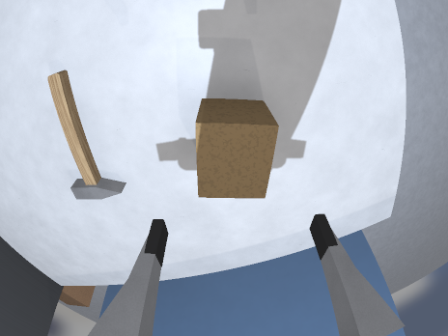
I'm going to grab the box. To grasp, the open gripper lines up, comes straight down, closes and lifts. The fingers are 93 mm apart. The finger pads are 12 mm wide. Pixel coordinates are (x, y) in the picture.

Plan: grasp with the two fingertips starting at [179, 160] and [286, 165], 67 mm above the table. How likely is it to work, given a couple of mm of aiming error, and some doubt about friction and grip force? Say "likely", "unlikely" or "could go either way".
could go either way
